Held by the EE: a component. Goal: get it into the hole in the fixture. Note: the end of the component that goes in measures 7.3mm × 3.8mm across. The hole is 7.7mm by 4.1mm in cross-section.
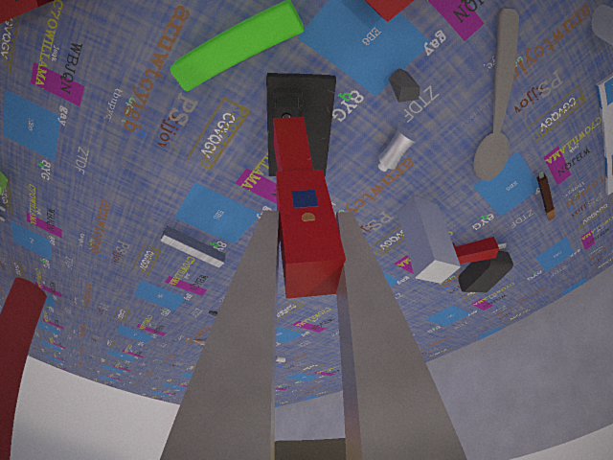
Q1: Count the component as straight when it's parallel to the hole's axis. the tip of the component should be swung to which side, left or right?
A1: right
